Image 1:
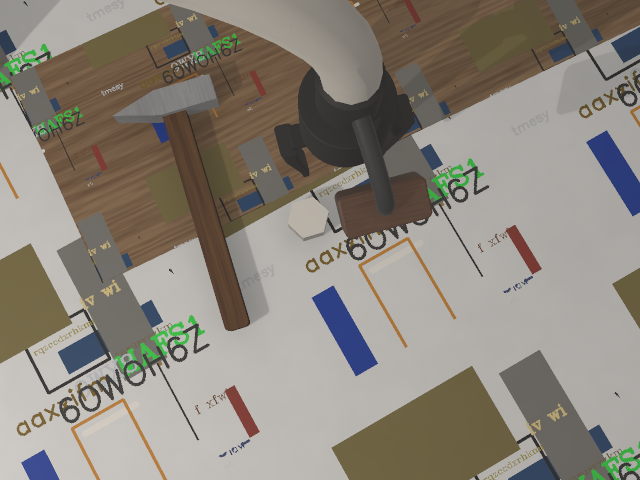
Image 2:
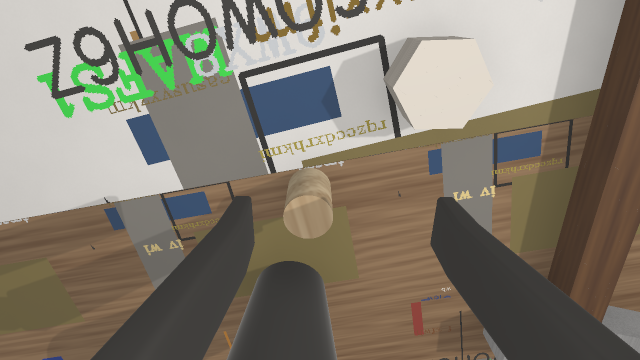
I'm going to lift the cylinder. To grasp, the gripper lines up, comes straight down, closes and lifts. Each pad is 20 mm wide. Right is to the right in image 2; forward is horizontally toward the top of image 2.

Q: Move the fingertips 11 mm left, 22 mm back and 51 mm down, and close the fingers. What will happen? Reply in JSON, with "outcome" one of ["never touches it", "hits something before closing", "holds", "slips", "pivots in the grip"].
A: {"outcome": "holds"}

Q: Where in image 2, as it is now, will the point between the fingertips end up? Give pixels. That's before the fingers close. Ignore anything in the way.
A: (313, 207)

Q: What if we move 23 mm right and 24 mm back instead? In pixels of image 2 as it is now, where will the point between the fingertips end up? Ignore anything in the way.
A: (401, 275)

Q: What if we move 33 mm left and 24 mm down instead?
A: (258, 192)

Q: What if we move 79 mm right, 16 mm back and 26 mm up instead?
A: (603, 308)

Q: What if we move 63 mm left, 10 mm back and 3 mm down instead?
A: (172, 242)

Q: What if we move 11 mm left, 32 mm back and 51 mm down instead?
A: (313, 224)

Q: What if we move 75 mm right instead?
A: (555, 221)

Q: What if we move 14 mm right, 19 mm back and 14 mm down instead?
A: (373, 243)

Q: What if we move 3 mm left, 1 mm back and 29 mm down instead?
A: (330, 189)
